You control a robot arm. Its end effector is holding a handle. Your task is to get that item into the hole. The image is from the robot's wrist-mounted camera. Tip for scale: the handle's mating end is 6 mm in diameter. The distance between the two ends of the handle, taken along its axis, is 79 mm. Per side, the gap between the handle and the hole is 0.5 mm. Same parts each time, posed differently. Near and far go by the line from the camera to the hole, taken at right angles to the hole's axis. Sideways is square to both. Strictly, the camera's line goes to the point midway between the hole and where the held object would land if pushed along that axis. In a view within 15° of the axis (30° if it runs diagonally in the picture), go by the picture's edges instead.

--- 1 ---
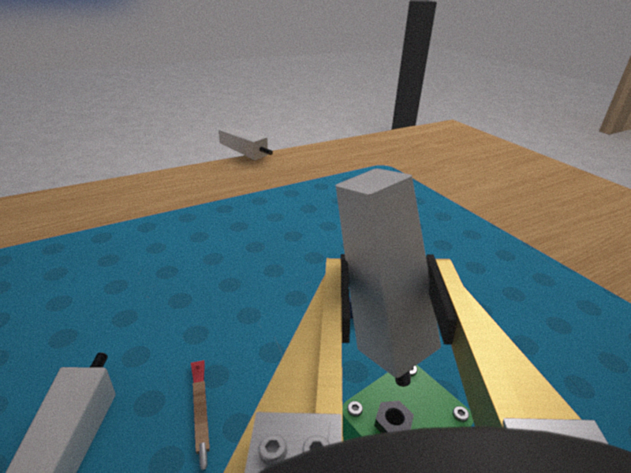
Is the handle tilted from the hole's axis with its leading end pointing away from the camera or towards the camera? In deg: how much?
3° towards
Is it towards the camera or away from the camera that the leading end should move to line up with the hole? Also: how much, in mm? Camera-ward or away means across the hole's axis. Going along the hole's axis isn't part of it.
0.1 mm away
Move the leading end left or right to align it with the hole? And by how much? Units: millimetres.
0.0 mm

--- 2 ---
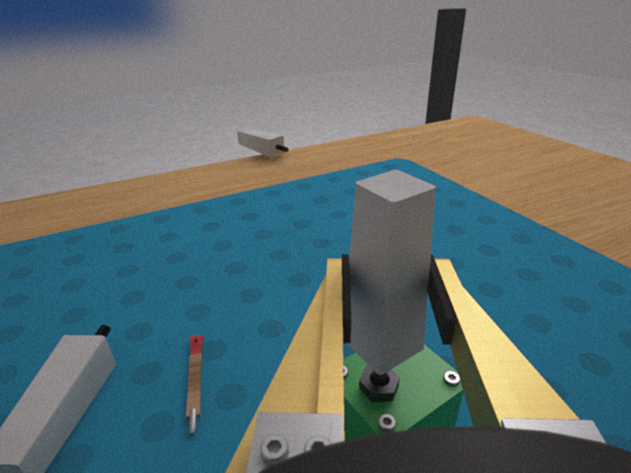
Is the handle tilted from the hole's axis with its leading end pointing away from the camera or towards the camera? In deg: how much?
0°
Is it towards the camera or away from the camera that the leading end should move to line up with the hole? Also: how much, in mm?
0.0 mm
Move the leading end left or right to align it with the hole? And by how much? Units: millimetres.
0.0 mm

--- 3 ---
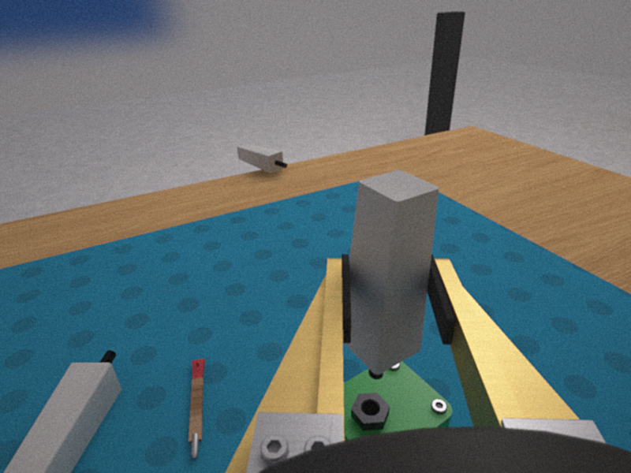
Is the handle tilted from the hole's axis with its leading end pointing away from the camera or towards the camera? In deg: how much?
0°
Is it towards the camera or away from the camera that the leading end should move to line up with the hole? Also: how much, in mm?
0.2 mm away
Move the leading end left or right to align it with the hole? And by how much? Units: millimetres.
1.4 mm left

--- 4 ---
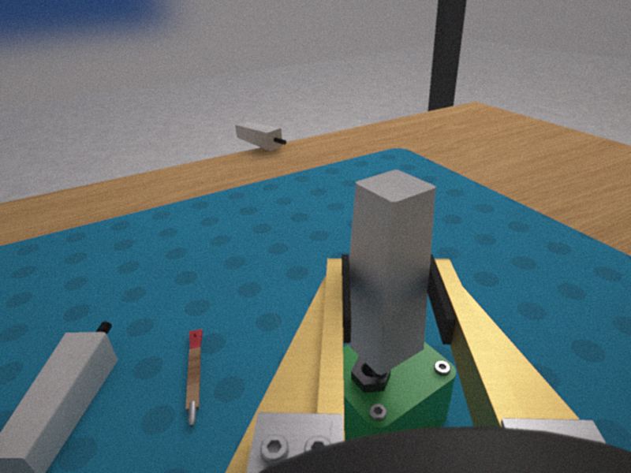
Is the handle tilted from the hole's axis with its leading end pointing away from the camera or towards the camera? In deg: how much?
2° towards
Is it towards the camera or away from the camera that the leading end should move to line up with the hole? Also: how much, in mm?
3.9 mm away
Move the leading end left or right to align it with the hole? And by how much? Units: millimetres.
3.5 mm left

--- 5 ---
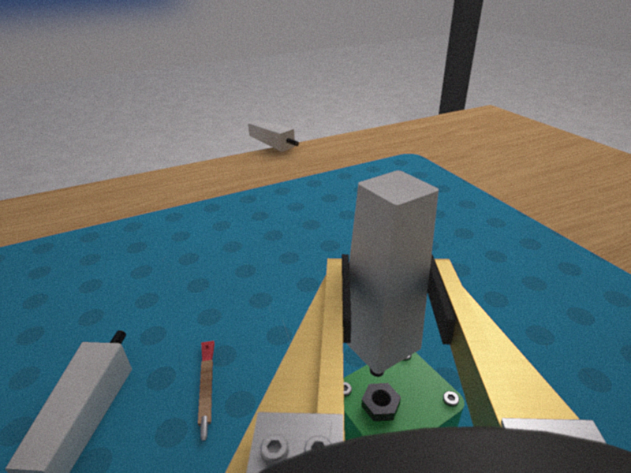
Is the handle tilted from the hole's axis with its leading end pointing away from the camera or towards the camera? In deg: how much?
2° towards
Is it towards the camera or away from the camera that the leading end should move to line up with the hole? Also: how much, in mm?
0.7 mm towards
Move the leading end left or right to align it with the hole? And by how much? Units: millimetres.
2.7 mm right

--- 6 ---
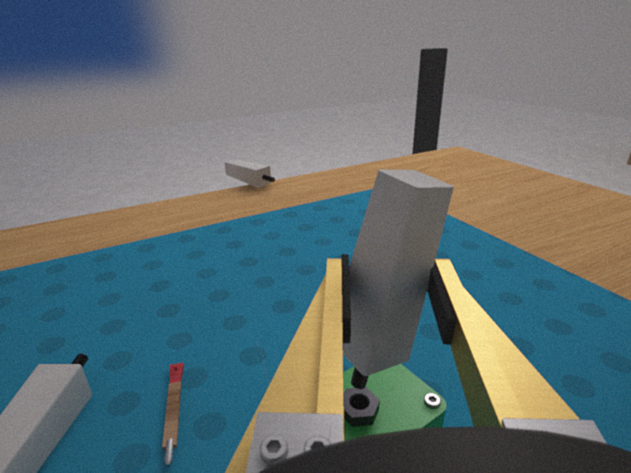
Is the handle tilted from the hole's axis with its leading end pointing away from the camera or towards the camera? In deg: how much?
5° towards
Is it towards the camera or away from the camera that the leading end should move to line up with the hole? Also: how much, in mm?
1.4 mm away
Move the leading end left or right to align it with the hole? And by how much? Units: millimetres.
0.7 mm right

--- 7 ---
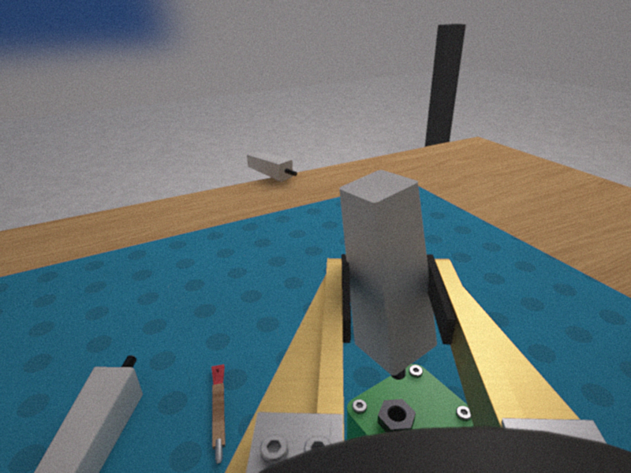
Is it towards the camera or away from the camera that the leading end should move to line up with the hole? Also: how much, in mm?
2.1 mm away
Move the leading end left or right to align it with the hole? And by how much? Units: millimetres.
1.1 mm right

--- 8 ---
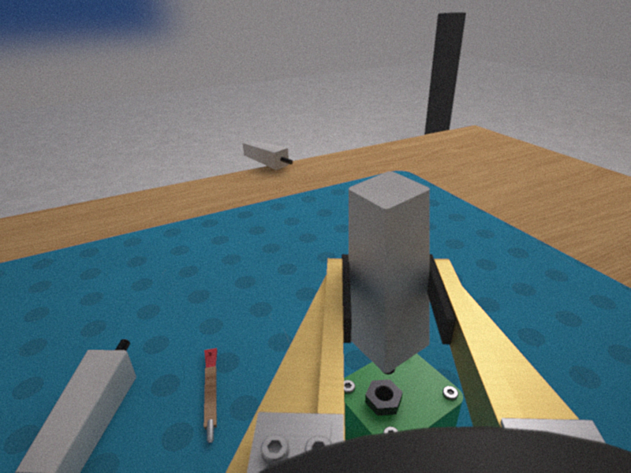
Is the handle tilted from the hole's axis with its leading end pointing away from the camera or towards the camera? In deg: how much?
4° away
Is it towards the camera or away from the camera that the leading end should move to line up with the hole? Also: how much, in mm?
4.0 mm away
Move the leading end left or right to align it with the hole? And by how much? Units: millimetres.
0.6 mm left
